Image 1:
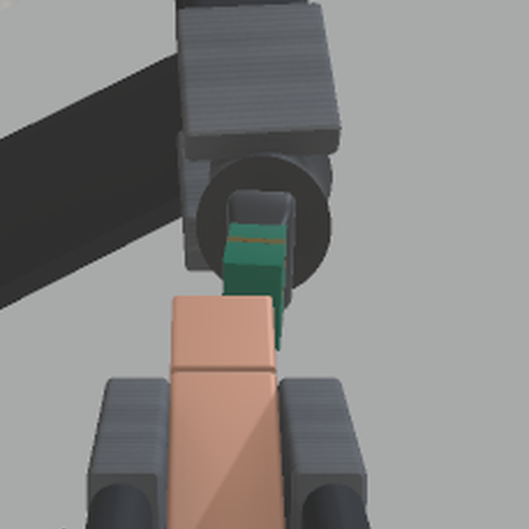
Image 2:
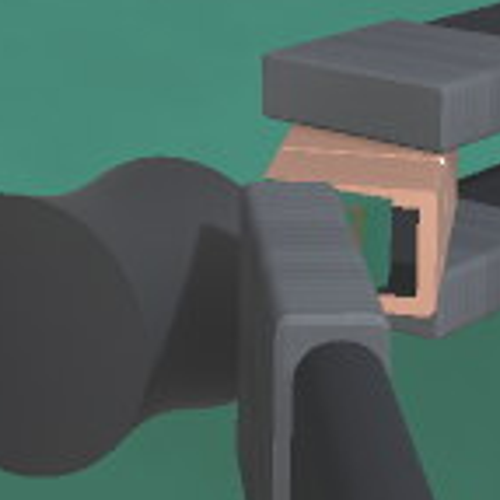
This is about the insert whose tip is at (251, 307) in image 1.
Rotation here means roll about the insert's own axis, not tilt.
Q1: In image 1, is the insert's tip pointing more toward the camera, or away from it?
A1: toward
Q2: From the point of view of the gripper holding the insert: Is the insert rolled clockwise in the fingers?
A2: yes
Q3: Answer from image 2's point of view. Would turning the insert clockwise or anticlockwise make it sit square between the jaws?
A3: anticlockwise
